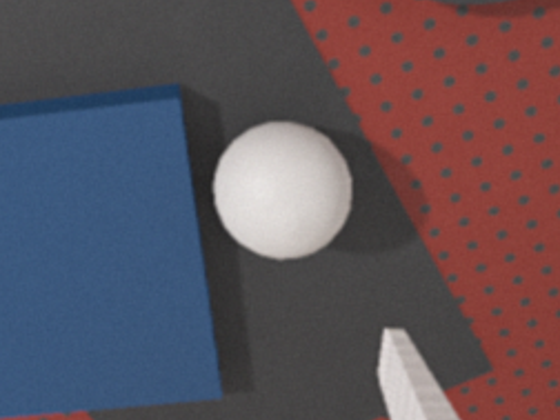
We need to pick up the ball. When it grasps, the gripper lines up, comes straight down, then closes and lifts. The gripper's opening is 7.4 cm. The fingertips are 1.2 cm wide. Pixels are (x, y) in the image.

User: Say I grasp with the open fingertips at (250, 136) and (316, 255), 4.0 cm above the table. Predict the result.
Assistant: It's held firmly, and lifts cleanly.
